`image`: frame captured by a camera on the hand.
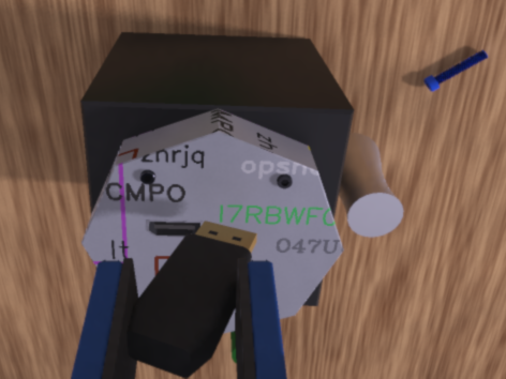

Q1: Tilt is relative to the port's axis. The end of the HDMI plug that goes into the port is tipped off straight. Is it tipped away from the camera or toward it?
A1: away

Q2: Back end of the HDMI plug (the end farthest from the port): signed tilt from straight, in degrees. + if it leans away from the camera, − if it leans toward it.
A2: -4.4°

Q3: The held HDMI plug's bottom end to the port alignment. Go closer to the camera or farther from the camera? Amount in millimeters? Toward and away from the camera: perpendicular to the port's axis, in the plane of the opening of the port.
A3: 5 mm farther
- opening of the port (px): [174, 228]
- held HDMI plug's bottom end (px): [230, 233]
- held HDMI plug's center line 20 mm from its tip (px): [199, 284]
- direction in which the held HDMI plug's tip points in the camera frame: [0.37, -0.32, 0.87]
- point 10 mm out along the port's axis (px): [171, 255]
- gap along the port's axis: 8 mm
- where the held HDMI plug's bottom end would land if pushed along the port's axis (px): [229, 214]
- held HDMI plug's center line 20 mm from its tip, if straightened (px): [233, 295]
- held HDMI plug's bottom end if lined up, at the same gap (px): [172, 248]
